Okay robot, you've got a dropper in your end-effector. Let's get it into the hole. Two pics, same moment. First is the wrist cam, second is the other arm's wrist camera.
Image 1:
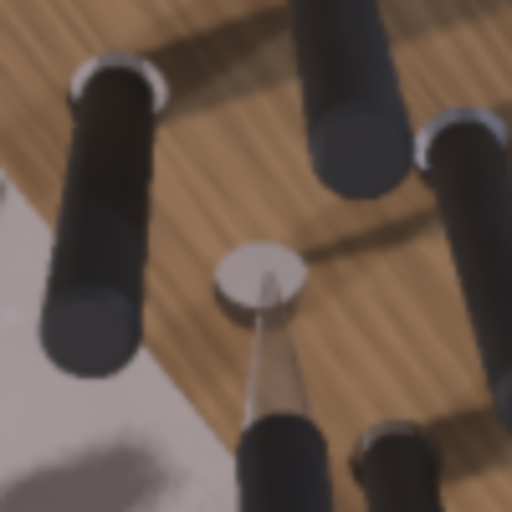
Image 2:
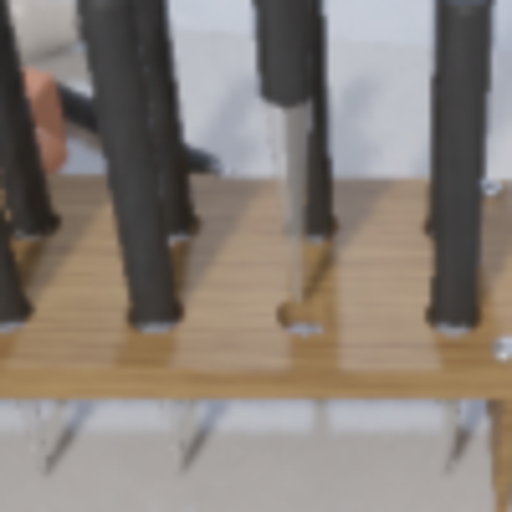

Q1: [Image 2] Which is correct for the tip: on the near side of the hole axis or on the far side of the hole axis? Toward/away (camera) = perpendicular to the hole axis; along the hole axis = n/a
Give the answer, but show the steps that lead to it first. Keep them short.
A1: Image 2: tip at (298, 299), hole at (305, 314)
Image 1: tip at (268, 276), hole at (261, 287)
Let g be the gap along the axis, d the offset away from image 2's camera, and s the offset to the right in image 2
s ≈ -1.3 mm
In image 2 it looks 3.2 mm out along the axis: 0.77 g + 0.64 d = 3.2
In image 1 it looks -1.2 mm out along the axis: 0.39 g - 0.55 d + 0.74 s = -1.2
Solving: g = 2.4 mm, d = 2.1 mm
=> Far side
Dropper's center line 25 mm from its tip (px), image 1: (275, 359)
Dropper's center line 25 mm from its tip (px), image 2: (292, 199)
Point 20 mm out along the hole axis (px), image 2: (300, 236)
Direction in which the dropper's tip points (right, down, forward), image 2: [-0.04, 0.72, 0.69]
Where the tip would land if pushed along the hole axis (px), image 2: (299, 308)
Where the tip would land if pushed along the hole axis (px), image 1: (268, 269)
